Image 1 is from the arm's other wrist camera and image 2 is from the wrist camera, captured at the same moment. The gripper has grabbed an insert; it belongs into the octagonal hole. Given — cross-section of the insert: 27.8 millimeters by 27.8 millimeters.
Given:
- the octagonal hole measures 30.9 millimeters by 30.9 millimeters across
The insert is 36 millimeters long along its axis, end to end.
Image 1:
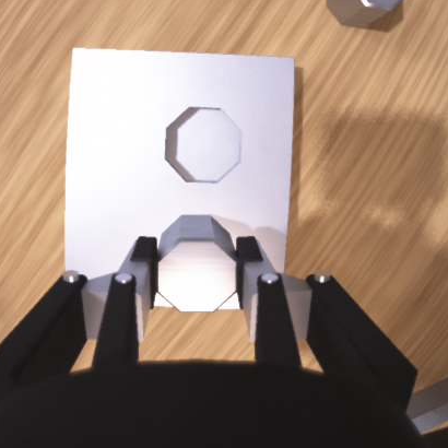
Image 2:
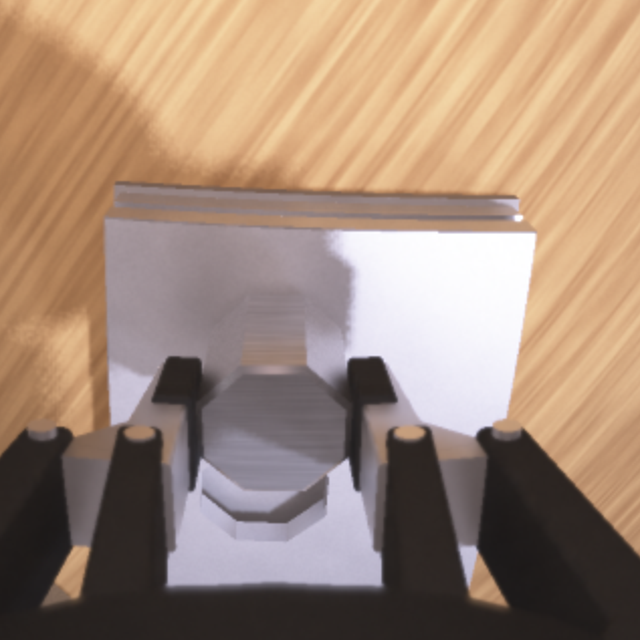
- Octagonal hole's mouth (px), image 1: [203, 145]
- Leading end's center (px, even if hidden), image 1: [195, 246]
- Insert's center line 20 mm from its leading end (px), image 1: [196, 262]
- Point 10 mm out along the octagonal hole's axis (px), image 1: [203, 146]
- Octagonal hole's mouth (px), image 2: [263, 495]
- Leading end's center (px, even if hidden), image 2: [276, 349]
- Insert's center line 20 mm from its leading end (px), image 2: [275, 393]
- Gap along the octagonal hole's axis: 0.5 mm
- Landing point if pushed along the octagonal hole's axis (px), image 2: [276, 348]
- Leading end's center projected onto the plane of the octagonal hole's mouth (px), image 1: [195, 245]
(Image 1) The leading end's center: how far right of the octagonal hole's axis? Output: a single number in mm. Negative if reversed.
-3.1
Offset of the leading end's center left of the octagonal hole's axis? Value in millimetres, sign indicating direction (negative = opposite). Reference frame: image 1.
3.1
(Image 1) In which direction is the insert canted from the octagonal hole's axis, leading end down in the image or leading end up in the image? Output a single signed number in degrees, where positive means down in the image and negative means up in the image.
-1
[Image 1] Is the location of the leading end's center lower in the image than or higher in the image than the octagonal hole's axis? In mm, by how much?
42.1 mm lower
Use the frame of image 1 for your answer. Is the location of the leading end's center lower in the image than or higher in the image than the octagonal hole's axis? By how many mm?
42.1 mm lower
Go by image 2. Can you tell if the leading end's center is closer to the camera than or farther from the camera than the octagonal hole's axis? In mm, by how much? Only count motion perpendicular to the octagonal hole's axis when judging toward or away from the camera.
42.2 mm closer
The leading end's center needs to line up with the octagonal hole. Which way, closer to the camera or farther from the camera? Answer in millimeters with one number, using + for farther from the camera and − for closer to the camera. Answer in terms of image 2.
42.2
